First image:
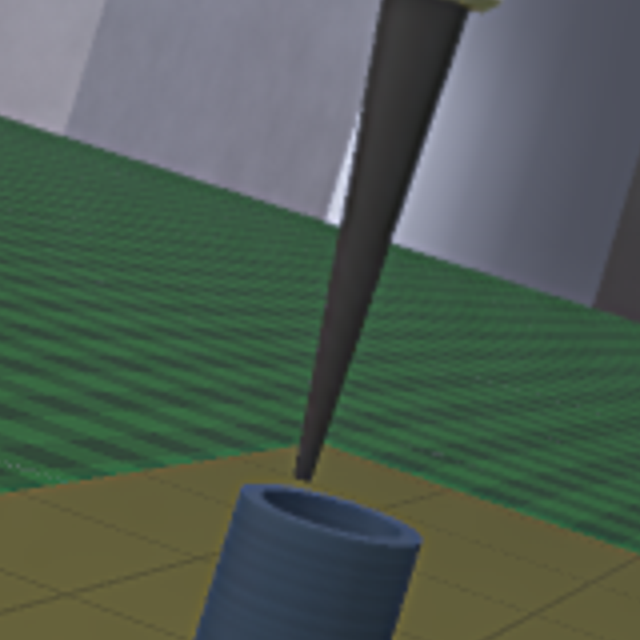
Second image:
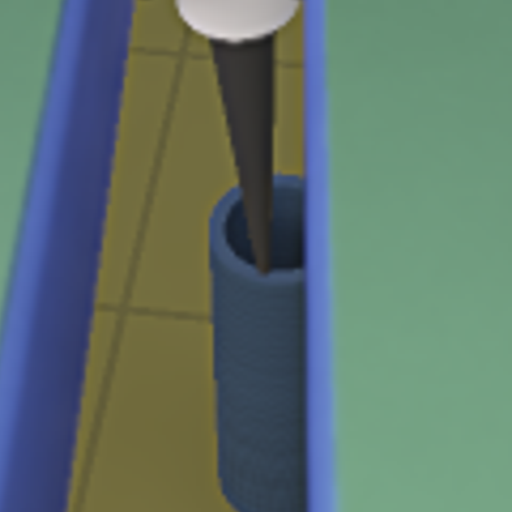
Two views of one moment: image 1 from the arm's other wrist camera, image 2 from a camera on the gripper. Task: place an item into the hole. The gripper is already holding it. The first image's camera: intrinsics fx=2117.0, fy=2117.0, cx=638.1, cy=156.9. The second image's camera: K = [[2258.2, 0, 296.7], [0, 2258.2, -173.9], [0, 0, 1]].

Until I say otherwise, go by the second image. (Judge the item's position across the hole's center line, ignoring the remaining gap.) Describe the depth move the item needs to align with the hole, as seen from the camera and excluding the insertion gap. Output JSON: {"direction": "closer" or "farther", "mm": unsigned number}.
{"direction": "farther", "mm": 8.0}
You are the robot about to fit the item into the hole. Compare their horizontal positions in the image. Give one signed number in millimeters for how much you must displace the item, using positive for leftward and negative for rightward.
-1.6 mm
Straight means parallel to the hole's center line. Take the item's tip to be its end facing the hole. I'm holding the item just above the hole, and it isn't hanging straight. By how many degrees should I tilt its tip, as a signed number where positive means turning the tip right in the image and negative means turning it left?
-3°
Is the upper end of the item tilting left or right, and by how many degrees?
Left, 3 degrees
